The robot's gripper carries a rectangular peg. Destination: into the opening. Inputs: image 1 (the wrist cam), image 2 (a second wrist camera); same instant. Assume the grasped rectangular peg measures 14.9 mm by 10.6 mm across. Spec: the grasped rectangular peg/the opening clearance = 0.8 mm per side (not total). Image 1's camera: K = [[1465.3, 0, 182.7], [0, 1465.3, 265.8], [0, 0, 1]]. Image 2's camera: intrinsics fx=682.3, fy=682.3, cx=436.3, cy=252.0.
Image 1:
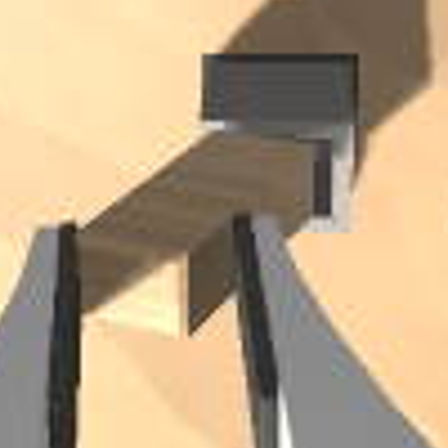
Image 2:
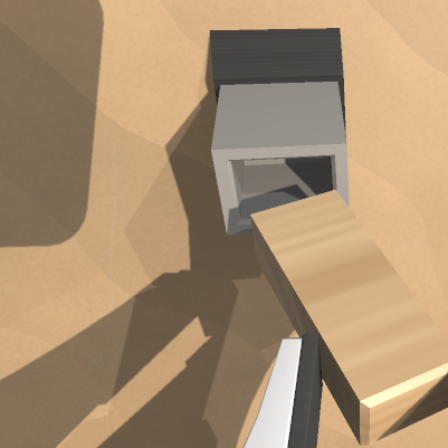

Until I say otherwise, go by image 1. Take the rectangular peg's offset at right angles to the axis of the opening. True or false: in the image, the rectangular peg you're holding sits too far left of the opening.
True

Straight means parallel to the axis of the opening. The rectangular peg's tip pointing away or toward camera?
away

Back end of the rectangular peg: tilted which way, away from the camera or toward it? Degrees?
Toward the camera, 3°

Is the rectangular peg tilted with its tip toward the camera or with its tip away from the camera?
It's tilted 3° with its tip away from the camera.

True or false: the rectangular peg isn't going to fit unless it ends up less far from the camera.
False

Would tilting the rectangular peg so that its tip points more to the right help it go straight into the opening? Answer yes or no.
no

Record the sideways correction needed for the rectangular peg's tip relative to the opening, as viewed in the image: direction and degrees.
Left, 21°

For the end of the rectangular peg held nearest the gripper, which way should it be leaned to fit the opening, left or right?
right
